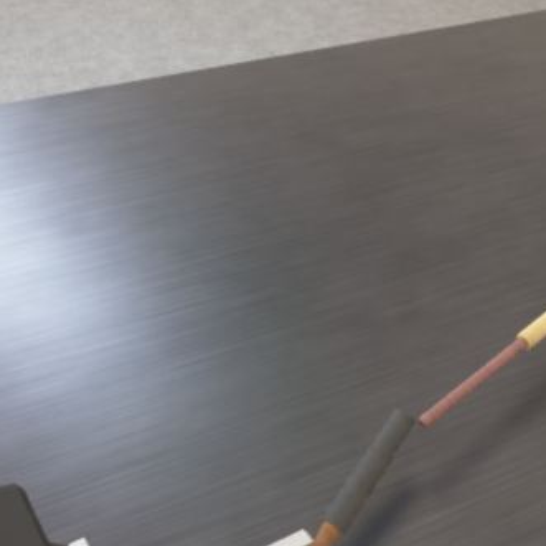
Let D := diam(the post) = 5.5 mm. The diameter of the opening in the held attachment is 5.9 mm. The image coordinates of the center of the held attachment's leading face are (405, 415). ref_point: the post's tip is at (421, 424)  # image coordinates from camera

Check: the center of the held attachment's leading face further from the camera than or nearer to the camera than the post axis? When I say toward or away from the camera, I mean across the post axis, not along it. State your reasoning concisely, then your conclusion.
Leading end at (405, 415), post at (421, 424)
Gap along the axis ≈ 1.7 mm
Pushed straight on, it lands at (408, 413)
Its miss has a component of 3.6 px further from the camera
Scale that way ≈ 0.85 px/mm
Offset = 3.6 / 0.85 = 4.2 mm
Answer: Further

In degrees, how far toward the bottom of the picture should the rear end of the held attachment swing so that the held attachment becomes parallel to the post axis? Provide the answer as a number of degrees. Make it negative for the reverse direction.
-18
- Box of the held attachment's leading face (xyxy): [395, 408, 415, 422]
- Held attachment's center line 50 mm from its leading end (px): (341, 514)
